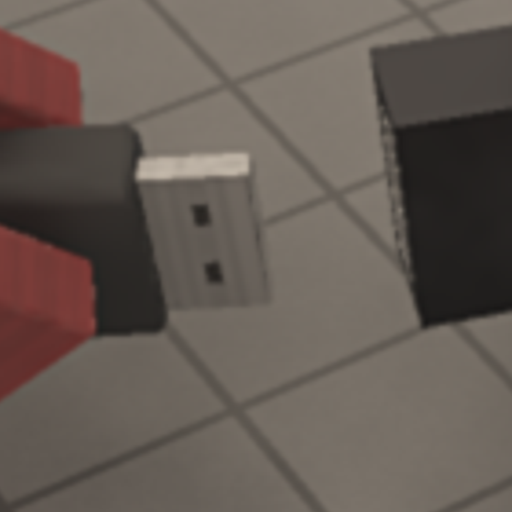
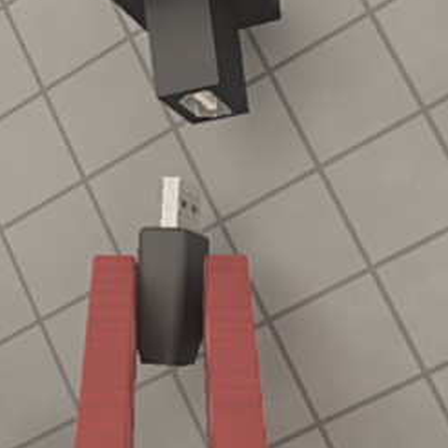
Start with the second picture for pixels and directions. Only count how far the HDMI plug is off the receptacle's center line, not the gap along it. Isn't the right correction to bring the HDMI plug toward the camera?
Yes
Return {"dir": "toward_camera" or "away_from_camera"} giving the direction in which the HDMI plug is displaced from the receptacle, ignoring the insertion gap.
{"dir": "away_from_camera"}
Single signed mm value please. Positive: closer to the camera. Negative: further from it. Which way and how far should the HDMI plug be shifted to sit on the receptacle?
10
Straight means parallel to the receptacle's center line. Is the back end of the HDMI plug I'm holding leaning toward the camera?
No.
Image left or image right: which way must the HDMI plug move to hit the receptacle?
Image right
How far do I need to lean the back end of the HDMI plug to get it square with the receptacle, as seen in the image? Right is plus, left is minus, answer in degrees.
10°
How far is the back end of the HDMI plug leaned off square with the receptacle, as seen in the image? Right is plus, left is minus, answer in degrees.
-10°
